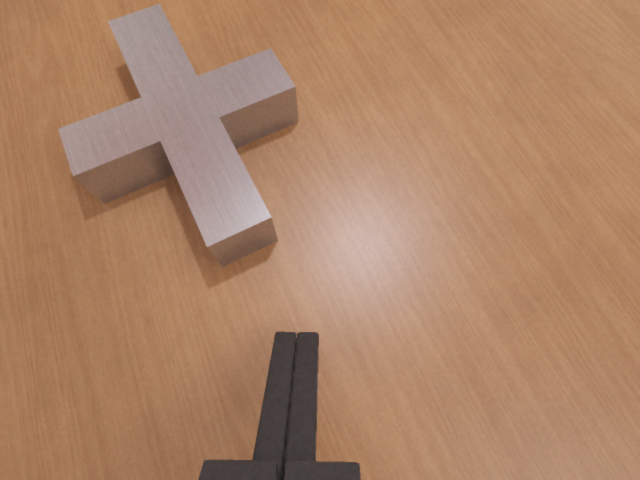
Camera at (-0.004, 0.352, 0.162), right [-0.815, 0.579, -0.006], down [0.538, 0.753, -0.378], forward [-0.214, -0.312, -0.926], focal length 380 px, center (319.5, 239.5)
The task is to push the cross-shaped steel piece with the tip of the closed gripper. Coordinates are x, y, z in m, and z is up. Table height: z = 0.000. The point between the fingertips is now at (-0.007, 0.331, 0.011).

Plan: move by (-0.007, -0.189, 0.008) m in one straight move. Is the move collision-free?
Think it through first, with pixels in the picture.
Path of the gripper's tip: (297, 342) to (106, 31)
Height above the table: 0.011 m to 0.019 m
After 0.042 m, a finger hits the cross-shaped steel piece at (224, 245).
Answer: No.

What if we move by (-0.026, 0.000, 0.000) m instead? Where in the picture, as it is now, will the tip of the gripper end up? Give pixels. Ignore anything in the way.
(350, 303)

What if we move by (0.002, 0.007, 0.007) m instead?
(302, 359)
